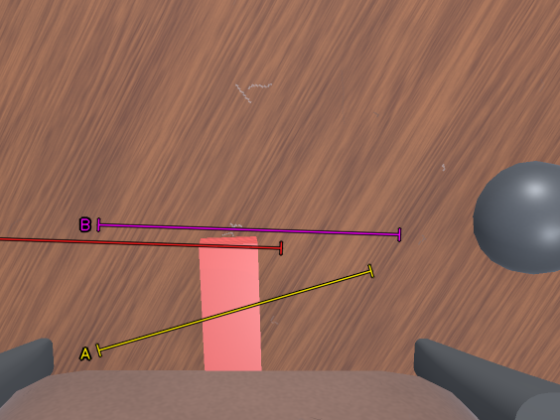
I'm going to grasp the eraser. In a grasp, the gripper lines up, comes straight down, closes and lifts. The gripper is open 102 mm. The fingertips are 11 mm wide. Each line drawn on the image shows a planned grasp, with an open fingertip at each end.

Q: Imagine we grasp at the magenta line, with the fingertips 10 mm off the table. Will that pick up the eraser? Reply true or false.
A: false
